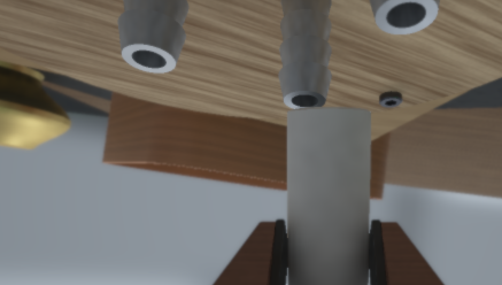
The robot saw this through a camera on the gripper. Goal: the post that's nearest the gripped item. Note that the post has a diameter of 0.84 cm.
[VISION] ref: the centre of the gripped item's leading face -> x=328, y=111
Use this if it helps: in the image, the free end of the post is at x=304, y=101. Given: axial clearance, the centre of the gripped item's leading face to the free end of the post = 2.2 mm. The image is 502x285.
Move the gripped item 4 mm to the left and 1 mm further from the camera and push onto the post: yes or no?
No. Swing the gripped item's tail end 19.9° nearer to the camera, pivoting on its leading end. Then make that move, and guide it straight on.

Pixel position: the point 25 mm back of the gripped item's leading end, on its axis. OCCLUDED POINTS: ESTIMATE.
x=327, y=273

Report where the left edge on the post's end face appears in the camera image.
x=283, y=100

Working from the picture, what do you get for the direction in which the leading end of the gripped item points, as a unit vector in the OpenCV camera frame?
[0.00, -1.00, -0.10]

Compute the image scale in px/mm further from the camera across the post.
3.0

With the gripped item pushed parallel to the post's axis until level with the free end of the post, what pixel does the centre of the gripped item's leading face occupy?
x=328, y=98
